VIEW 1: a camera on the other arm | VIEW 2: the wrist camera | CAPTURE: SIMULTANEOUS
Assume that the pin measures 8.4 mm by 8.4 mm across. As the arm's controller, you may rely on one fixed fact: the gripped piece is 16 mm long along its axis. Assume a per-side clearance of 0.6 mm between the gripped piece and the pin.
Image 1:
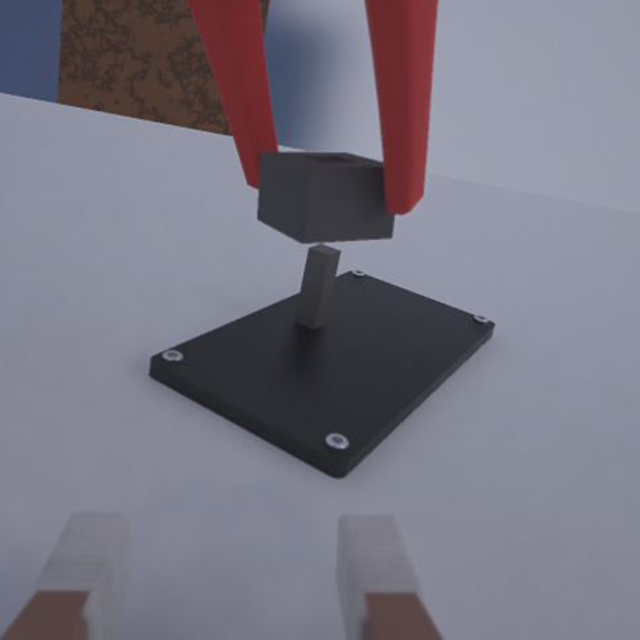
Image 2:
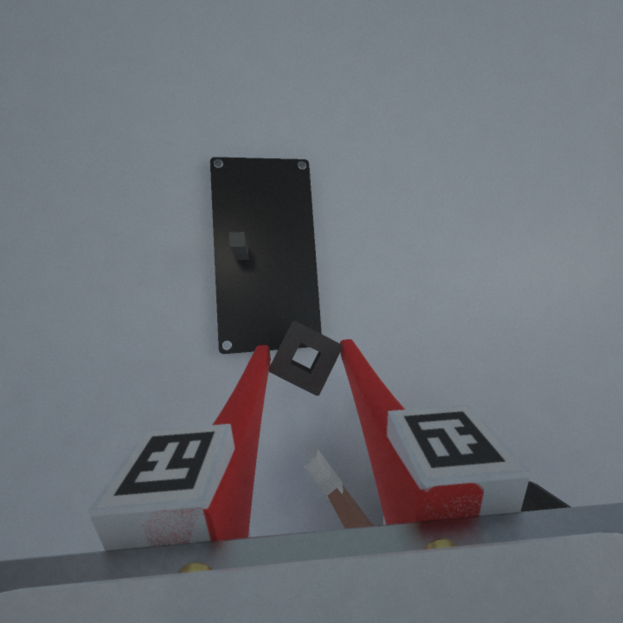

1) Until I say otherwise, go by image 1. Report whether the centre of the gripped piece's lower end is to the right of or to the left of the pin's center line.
left
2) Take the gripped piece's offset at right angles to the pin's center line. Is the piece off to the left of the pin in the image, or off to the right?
It's off to the left.
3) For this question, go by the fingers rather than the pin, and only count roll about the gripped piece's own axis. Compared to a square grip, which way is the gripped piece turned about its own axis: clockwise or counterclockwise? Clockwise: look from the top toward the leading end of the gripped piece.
clockwise
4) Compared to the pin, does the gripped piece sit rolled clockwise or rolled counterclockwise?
clockwise
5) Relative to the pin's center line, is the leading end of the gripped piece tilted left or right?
right
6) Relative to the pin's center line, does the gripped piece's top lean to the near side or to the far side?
far side
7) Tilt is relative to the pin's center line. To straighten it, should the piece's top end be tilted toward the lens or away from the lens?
Toward the lens, 2.8 degrees.
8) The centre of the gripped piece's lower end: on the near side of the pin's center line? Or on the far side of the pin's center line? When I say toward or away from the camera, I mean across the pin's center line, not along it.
near side
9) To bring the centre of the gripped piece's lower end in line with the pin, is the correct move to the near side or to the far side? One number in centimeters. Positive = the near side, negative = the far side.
-7.29
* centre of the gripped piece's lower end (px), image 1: (322, 228)
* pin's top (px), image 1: (325, 249)
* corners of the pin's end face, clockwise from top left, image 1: (308, 247), (320, 243), (341, 250), (329, 255)
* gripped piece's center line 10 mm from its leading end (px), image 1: (326, 185)
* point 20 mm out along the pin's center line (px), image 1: (336, 193)
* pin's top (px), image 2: (237, 239)
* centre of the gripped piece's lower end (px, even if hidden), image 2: (305, 354)
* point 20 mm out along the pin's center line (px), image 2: (232, 225)
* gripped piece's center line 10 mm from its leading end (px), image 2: (305, 356)
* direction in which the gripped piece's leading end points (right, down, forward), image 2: [-0.03, 0.07, 1.00]
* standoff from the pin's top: 2.76 cm
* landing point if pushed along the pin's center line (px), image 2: (299, 351)
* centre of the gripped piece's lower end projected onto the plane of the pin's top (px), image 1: (300, 335)
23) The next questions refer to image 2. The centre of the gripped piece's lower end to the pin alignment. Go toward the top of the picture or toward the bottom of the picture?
up
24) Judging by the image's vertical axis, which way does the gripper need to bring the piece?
Up
